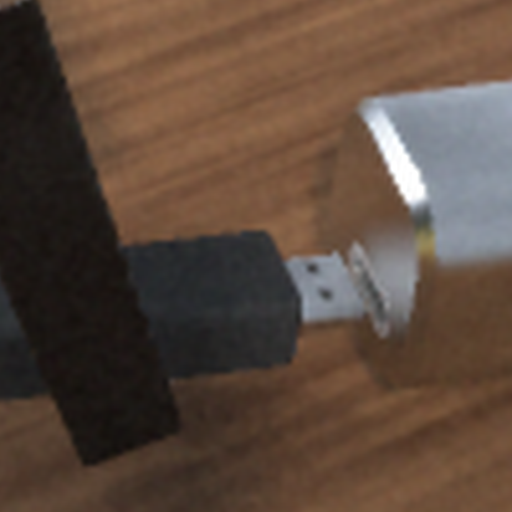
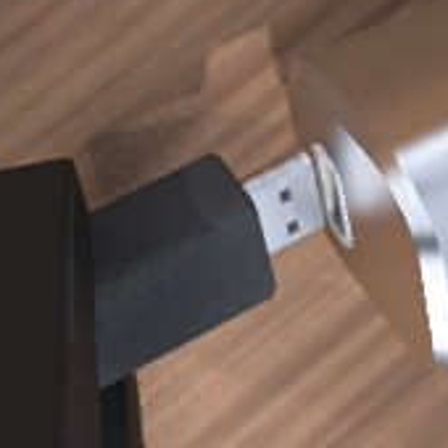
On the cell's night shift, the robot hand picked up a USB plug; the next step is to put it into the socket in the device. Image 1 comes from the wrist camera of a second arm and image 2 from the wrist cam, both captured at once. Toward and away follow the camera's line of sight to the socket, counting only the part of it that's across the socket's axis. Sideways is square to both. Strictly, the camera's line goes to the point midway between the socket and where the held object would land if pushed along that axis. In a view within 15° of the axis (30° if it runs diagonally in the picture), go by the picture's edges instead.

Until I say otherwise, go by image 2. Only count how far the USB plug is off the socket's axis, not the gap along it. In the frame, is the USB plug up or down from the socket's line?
It's up from the line in the frame.

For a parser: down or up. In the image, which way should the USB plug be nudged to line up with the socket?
down

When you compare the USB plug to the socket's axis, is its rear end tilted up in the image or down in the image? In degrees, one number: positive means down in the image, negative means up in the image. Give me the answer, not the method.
1.7

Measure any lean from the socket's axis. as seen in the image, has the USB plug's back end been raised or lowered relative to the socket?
it's been lowered.

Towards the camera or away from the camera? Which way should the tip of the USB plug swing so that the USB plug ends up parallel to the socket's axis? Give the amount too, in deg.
Towards, 0.6 degrees
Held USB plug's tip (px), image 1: [351, 287]
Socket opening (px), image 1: [370, 290]
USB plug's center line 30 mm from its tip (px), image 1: [39, 325]
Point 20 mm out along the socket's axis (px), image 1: [162, 318]
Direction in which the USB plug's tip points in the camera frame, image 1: [0.96, -0.09, 0.28]
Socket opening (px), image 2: [332, 195]
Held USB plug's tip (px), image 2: [313, 186]
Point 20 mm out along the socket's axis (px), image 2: [130, 291]
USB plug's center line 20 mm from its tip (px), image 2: [114, 289]
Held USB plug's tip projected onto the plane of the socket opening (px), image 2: [326, 180]
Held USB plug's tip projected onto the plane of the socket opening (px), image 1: [364, 285]
